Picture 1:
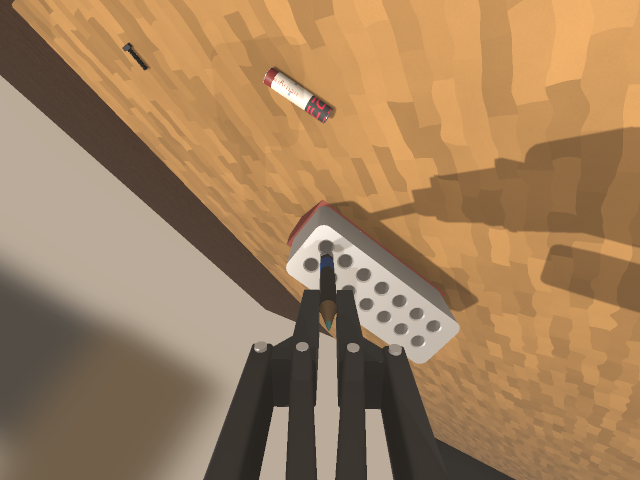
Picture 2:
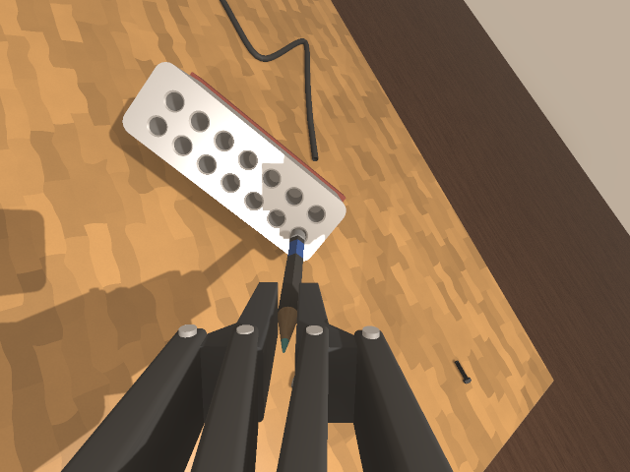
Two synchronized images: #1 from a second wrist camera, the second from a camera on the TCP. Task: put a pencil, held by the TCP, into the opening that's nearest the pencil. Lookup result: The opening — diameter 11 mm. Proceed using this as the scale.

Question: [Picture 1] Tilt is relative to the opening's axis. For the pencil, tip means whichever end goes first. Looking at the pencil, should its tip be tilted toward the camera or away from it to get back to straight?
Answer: toward

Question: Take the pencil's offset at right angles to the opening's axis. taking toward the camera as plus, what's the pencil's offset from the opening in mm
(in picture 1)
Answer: -2.3 mm
